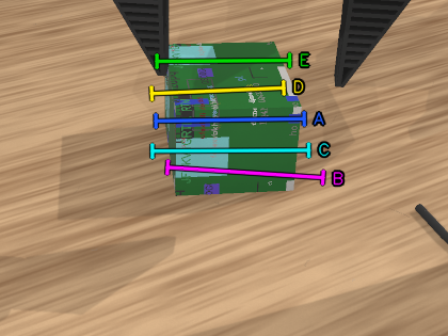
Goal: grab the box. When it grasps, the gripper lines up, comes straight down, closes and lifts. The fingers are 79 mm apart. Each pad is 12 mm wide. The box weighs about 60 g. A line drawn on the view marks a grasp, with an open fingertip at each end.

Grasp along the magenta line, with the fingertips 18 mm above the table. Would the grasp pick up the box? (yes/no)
no
